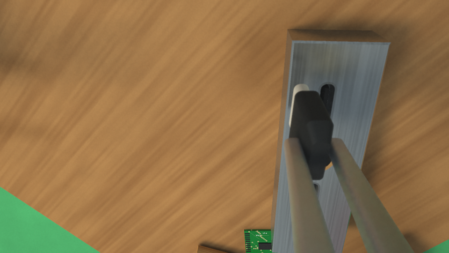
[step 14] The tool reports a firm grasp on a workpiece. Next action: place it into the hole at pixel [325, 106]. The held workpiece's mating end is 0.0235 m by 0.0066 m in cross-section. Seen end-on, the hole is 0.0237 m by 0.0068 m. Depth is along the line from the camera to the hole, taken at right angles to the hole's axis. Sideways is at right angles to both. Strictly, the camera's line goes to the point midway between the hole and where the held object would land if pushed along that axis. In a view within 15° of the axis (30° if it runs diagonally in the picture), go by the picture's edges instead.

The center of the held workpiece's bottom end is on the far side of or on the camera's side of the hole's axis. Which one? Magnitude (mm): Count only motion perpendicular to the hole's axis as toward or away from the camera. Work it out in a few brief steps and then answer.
Tip at (298, 106), hole at (325, 106)
Gap along the axis ≈ 12.9 mm
Pushed straight in, it lands at (295, 95)
Its miss has a component of 20.1 px towards the camera
Scale that way ≈ 1.83 px/mm
Offset = 20.1 / 1.83 = 11.0 mm
Final answer: 11.0 mm to the camera's side
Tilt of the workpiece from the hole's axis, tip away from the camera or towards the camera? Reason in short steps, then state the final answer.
Tip at (298, 106)
30 mm back along its center line: (312, 147)
If it were straight, that would be at (307, 138)
The difference has a component of 10.9 px away from the camera
At about 2.26 px/mm, that's 10.9 / 2.26 = 4.8 mm
Its tail end leans asin(4.8 / 30) = 9° that way, so its tip points towards the camera
Final answer: towards
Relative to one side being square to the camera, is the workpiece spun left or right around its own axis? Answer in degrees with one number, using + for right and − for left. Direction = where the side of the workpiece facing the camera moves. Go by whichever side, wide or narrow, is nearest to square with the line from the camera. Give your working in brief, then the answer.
Across its tip, its midline runs from (291, 106) to (305, 106)
Square to the camera, that would run from (291, 108) to (305, 103)
So it's rolled about 23° right
Final answer: +23
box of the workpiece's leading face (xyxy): [289, 83, 308, 127]
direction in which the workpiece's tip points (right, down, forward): [0.00, -0.58, 0.82]
